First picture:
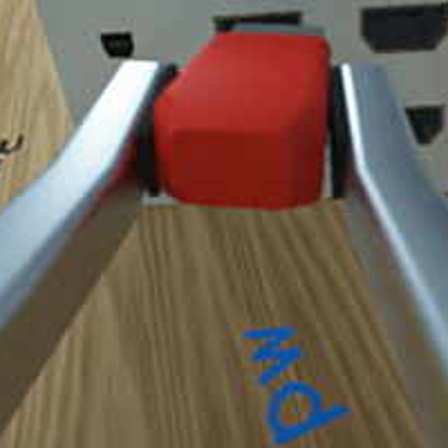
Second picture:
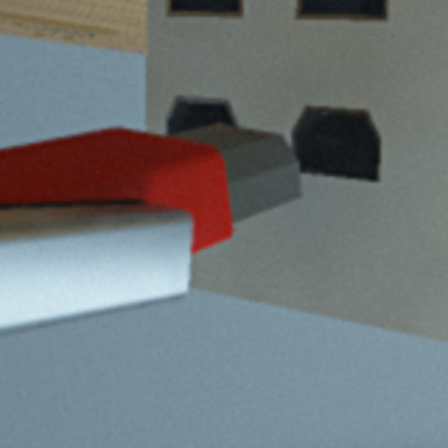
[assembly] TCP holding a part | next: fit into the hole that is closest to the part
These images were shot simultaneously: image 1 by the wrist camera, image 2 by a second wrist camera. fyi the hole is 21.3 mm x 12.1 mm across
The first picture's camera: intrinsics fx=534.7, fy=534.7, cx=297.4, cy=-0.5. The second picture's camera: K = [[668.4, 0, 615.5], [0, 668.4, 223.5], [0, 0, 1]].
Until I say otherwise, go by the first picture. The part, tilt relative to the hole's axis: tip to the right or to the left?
right
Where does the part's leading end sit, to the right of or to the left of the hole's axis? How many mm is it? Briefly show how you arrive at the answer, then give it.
Tip at (280, 48), hole at (259, 37)
Gap along the axis ≈ 13.7 mm
Pushed straight in, it lands at (282, 22)
Its miss has a component of 20.8 px to the right
Scale that way ≈ 3.76 px/mm
Offset = 20.8 / 3.76 = 5.5 mm
So: 5.5 mm right
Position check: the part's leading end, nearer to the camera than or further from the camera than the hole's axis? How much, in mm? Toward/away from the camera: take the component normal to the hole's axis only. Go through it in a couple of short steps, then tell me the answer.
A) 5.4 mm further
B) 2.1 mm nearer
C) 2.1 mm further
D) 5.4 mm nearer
The first picture: tip at (280, 48), hole at (259, 37)
The second picture: tip at (255, 158), hole at (334, 142)
Let g be the gap along the axis, d the offset away from the first picture's camera, and s the offset to the right in the first picture
s ≈ 5.5 mm
In the first picture it looks 1.9 mm out along the axis: 0.49 g + 0.87 d - 0.03 s = 1.9
In the second picture it looks 14.1 mm out along the axis: 0.68 g - 0.16 d + 0.71 s = 14.1
Solving: g = 13.7 mm, d = -5.4 mm
So: D
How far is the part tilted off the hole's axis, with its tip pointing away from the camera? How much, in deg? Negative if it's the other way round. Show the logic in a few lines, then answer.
Tip at (280, 48)
50 mm back along its center line: (241, 141)
If it were straight, that would be at (267, 210)
The difference has a component of 57.6 px nearer to the camera
At about 4.98 px/mm, that's 57.6 / 4.98 = 11.6 mm
Its back end leans asin(11.6 / 50) = 13° that way, so its tip points further from the camera
So: 13
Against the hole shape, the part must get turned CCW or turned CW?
CCW
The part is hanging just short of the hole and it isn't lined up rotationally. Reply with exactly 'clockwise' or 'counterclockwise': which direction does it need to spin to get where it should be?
counterclockwise
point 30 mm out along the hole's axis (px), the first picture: (249, 104)
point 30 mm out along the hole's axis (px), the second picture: (202, 134)
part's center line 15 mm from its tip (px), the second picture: (187, 178)
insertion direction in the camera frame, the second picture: [0.35, -0.07, 0.94]
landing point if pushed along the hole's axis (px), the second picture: (310, 159)
